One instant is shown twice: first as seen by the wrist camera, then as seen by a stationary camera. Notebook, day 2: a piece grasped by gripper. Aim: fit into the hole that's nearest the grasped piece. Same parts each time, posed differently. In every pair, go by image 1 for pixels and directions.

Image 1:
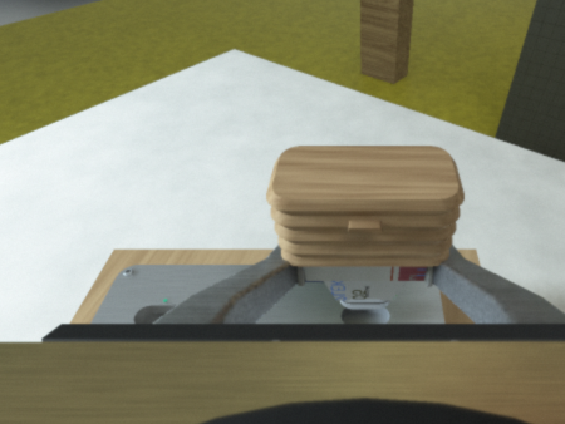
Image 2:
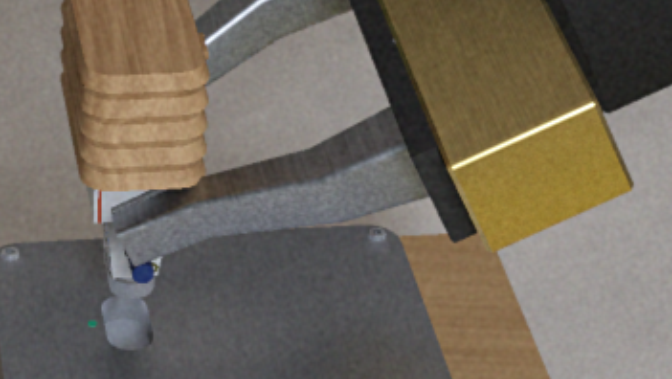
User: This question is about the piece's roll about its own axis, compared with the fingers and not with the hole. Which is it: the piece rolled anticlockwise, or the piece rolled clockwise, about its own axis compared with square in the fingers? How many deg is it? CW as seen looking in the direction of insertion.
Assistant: 0°
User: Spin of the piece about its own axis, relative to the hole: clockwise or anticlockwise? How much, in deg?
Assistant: 0°
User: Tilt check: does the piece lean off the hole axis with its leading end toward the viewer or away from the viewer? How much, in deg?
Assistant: 0°
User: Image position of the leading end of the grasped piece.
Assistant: (365, 299)
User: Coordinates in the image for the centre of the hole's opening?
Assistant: (365, 315)
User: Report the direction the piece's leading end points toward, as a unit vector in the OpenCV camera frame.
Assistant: [0.00, 0.65, 0.76]

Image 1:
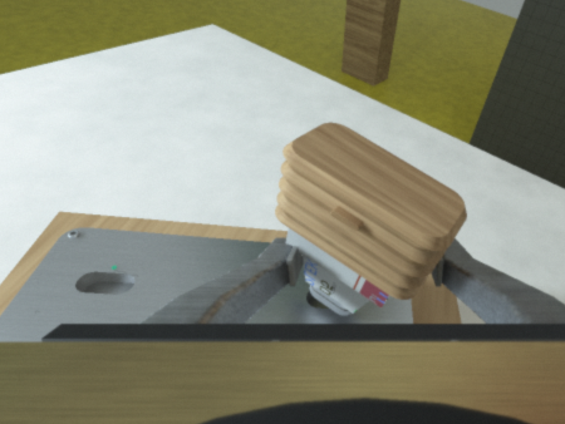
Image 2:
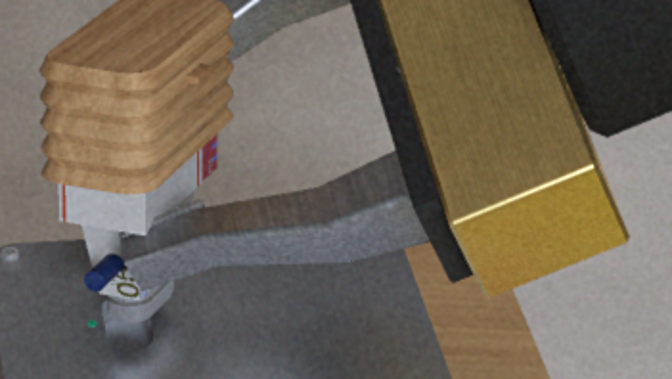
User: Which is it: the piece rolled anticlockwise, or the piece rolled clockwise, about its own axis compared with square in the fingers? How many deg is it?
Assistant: 31° clockwise
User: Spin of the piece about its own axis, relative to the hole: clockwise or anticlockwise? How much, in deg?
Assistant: 31° clockwise
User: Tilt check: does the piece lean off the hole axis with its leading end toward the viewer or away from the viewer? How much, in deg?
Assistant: 0°
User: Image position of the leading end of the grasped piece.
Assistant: (332, 298)
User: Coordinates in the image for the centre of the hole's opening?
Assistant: (331, 298)
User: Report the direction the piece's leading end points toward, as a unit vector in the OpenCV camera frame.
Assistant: [-0.28, 0.63, 0.73]

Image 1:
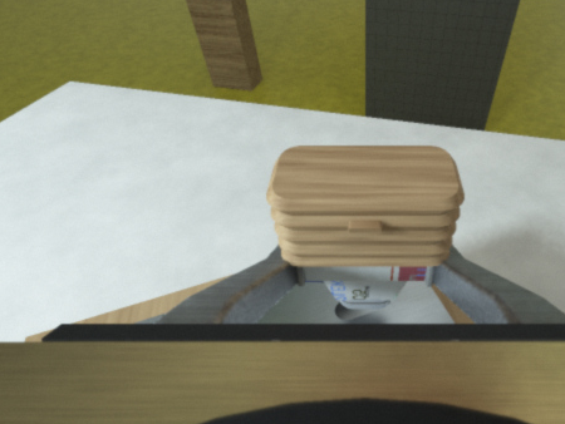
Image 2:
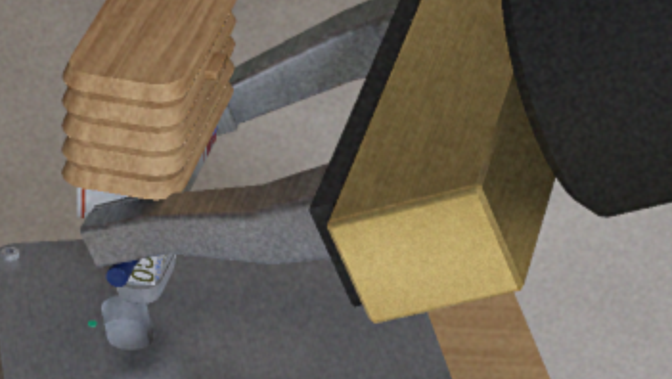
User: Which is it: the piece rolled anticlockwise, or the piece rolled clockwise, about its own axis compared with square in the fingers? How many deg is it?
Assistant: 0°
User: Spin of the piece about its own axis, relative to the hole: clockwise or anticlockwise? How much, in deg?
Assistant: 23° clockwise
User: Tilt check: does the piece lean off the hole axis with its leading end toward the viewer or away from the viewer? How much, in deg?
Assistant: 0°
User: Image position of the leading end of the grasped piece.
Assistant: (365, 299)
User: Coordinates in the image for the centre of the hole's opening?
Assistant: (358, 305)
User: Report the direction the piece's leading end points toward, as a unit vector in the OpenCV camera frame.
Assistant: [0.00, 0.65, 0.76]

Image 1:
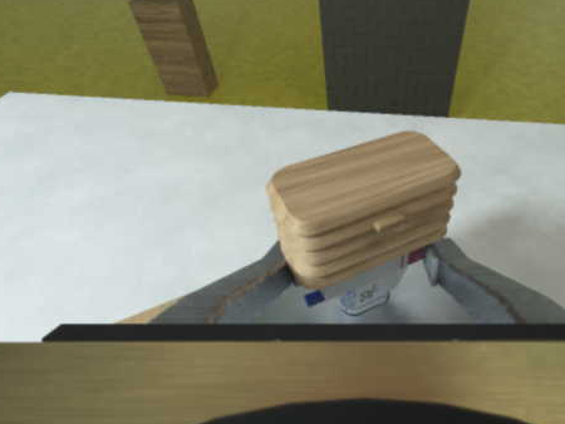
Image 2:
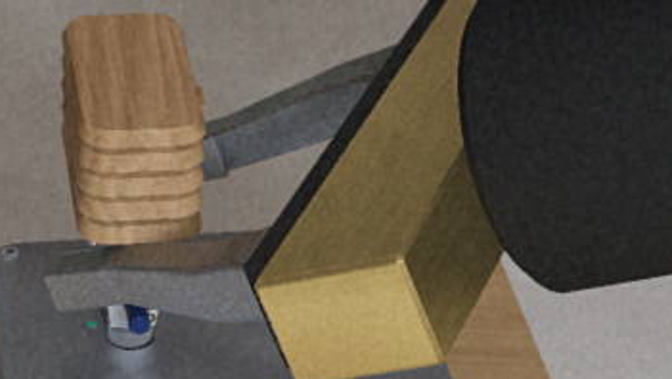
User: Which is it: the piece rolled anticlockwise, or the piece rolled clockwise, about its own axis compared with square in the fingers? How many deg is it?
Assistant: 28° anticlockwise
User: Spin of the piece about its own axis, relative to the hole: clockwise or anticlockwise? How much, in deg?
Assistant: 1° clockwise
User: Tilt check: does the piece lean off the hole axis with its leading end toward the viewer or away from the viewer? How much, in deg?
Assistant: 0°
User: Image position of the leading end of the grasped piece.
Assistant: (365, 299)
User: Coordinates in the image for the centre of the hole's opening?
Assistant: (365, 299)
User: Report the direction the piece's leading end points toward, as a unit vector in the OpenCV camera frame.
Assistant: [0.00, 0.65, 0.76]
